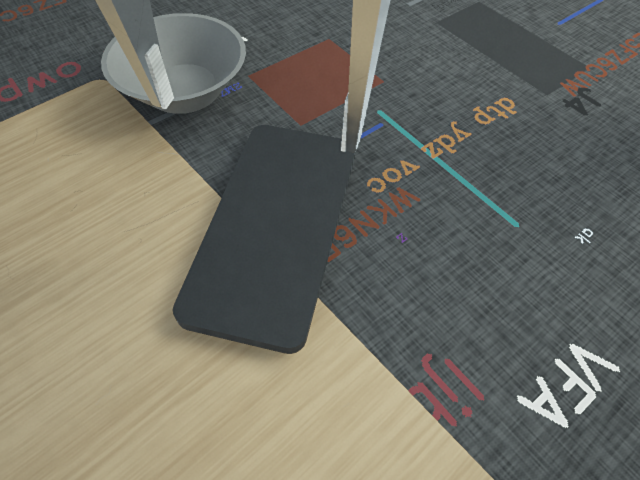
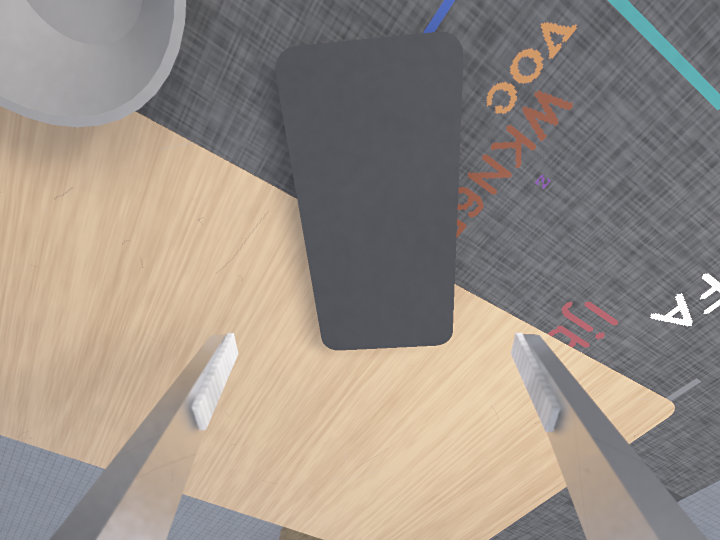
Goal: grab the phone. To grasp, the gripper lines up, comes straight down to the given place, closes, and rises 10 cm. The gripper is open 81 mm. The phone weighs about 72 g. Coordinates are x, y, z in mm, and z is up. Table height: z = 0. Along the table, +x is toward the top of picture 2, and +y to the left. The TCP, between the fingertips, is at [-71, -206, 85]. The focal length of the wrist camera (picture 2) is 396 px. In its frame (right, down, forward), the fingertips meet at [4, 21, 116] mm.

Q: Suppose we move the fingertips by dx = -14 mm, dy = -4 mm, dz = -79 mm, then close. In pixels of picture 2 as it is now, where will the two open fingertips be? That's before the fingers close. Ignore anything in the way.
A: [296, 258] and [463, 256]

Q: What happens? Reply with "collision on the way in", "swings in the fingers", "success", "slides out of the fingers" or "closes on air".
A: success

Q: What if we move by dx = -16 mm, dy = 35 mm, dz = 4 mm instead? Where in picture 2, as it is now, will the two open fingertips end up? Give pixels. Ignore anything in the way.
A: [128, 389] and [389, 390]

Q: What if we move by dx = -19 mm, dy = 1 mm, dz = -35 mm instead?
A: [267, 322] and [473, 322]

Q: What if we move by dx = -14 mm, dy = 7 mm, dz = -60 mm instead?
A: [265, 279] and [448, 278]

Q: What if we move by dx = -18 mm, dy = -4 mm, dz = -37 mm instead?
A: [280, 317] and [485, 317]
